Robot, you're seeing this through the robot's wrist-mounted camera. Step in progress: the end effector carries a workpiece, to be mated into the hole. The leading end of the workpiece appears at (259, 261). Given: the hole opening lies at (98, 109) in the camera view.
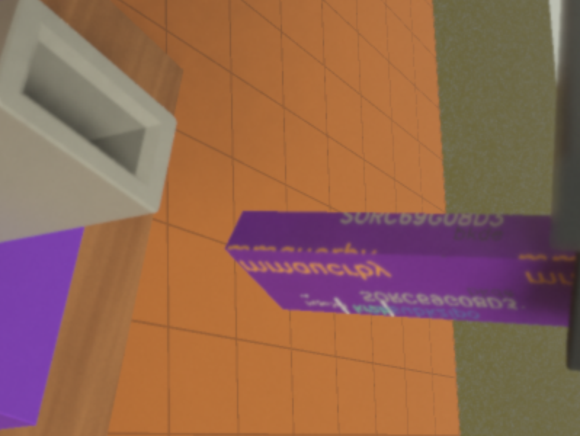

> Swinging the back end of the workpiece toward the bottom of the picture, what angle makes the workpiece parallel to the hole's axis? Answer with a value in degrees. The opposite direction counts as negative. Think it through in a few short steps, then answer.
Tip at (259, 261)
50 mm back along its center line: (529, 272)
If it were straight, that would be at (532, 217)
The difference has a component of 50.1 px toward the bottom of the picture
At about 6.38 px/mm, that's 50.1 / 6.38 = 7.9 mm
Its back end leans asin(7.9 / 50) = 9° that way, so its tip points toward the top of the picture
Final answer: -9

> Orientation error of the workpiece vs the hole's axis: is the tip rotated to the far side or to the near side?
Far side

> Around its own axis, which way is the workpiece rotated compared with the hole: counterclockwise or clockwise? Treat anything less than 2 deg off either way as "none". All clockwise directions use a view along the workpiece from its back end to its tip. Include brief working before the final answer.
Across its tip, its midline runs from (252, 276) to (265, 247)
Matched to the hole, that would run from (254, 277) to (264, 246)
So it's rolled about 9° clockwise
Final answer: Clockwise

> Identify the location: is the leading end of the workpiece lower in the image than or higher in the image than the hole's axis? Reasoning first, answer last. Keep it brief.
Tip at (259, 261), hole at (98, 109)
Gap along the axis ≈ 1.1 mm
Pushed straight in, it lands at (253, 262)
Its miss has a component of 178.4 px toward the bottom of the picture
Scale that way ≈ 6.6 px/mm
Offset = 178.4 / 6.6 = 27.0 mm
Final answer: Lower

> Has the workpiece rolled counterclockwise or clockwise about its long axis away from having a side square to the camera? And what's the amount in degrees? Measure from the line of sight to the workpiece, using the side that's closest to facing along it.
33 deg clockwise

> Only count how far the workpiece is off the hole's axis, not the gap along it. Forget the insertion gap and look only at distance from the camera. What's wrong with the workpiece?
Too far from the camera.

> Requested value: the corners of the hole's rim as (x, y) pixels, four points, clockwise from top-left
(47, 37), (153, 125), (143, 173), (31, 90)

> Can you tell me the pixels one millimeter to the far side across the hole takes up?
5.3

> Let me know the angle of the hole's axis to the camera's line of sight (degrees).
50

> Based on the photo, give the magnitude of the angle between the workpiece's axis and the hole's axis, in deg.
11
